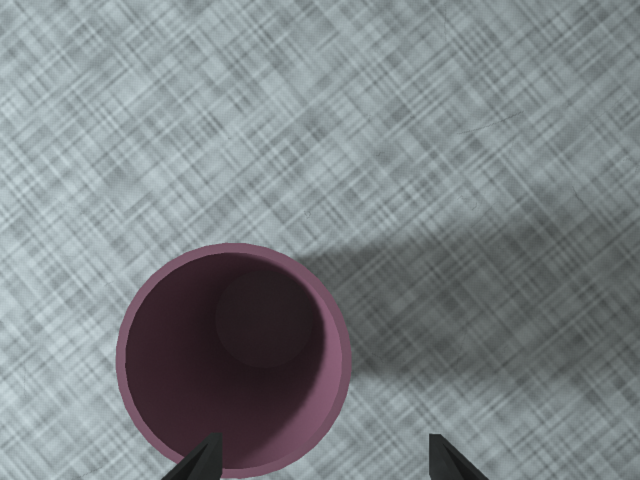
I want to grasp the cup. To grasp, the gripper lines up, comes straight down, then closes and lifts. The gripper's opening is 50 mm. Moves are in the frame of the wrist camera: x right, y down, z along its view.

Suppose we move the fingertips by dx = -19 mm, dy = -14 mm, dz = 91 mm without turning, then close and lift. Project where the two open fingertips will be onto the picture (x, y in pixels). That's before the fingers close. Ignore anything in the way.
(217, 331) and (338, 332)

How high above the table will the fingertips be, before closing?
73 mm

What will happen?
A finger hits the cup on the way in.

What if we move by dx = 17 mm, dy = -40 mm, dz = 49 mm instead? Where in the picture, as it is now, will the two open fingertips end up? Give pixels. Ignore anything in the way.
(299, 276) and (450, 276)

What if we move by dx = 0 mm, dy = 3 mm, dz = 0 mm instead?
(222, 464) and (429, 466)

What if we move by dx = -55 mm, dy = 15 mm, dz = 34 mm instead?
(63, 458) and (225, 459)
